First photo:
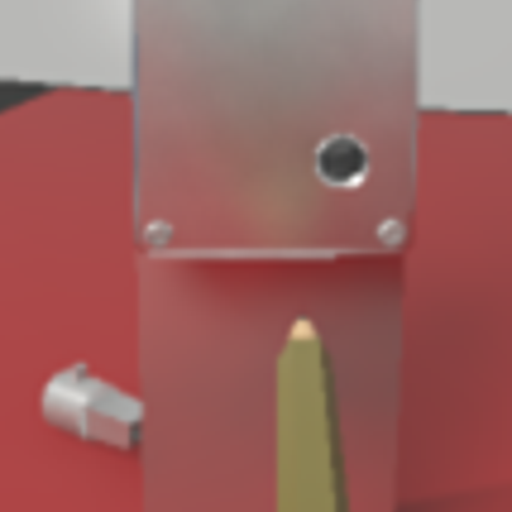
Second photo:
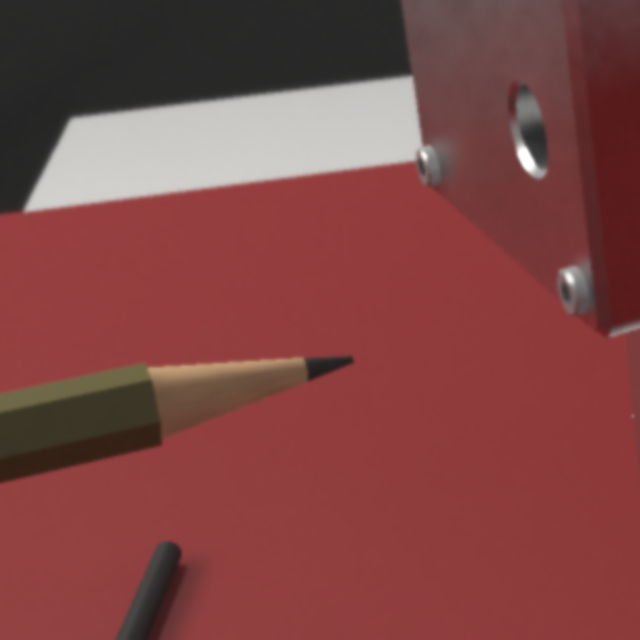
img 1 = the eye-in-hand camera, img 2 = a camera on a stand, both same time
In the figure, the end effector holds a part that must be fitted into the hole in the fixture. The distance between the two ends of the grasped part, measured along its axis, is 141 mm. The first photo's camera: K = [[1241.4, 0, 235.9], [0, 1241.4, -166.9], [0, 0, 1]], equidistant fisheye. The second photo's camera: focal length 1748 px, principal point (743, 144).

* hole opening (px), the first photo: (342, 161)
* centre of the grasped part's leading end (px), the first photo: (302, 317)
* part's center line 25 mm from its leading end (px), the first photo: (305, 360)
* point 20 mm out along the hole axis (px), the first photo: (350, 186)
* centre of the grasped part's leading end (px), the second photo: (352, 359)
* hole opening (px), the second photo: (527, 129)
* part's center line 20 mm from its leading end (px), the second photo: (187, 396)
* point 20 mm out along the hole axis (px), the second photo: (365, 167)
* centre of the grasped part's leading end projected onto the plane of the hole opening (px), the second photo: (523, 310)
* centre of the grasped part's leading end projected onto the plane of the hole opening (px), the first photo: (297, 279)
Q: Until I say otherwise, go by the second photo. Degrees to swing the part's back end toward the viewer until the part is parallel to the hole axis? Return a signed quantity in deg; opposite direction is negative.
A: 0
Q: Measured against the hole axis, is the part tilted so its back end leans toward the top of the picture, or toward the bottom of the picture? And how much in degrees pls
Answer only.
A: 3° up
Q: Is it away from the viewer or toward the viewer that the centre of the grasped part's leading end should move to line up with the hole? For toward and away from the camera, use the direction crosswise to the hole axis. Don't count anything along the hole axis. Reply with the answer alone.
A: toward
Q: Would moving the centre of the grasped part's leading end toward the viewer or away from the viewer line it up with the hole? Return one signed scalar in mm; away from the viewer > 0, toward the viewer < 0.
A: -19.8
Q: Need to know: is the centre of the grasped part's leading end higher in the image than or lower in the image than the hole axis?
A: lower
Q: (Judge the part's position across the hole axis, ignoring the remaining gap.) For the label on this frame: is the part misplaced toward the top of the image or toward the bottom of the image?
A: Bottom
